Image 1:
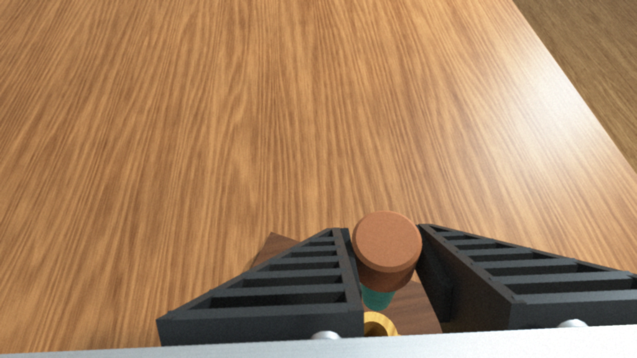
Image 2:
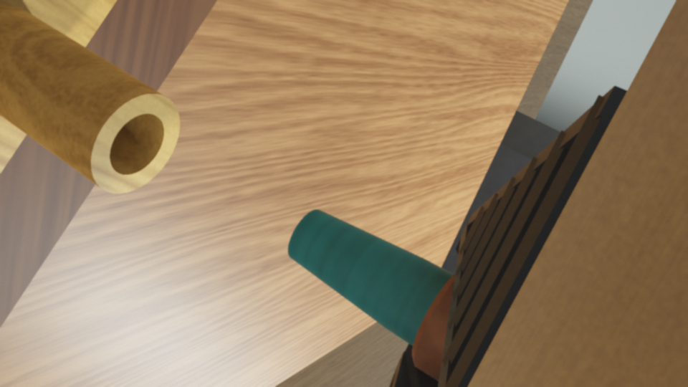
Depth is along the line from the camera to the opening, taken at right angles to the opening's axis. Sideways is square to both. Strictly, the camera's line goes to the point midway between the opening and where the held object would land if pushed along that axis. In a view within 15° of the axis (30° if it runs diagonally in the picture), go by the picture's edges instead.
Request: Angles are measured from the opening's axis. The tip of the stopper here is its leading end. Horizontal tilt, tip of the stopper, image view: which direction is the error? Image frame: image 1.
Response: Right
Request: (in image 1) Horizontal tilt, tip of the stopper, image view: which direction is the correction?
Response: Left
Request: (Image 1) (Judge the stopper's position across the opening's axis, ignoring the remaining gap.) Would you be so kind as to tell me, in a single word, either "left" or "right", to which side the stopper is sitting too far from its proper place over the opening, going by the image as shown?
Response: left
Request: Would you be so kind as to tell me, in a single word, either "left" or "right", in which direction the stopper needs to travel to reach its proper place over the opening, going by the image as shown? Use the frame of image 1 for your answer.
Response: right
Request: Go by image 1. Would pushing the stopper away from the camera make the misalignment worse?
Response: Yes
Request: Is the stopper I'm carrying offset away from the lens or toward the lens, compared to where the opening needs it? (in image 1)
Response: It's offset away from the lens.
